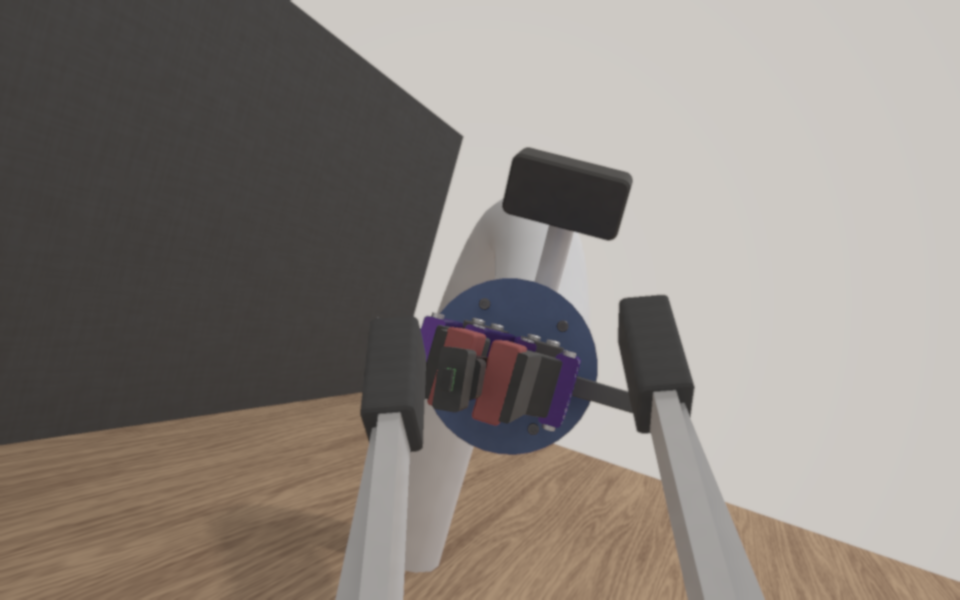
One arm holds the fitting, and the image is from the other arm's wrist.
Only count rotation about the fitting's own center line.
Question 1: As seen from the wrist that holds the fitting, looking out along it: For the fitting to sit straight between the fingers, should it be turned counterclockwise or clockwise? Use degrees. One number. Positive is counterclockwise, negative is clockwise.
7
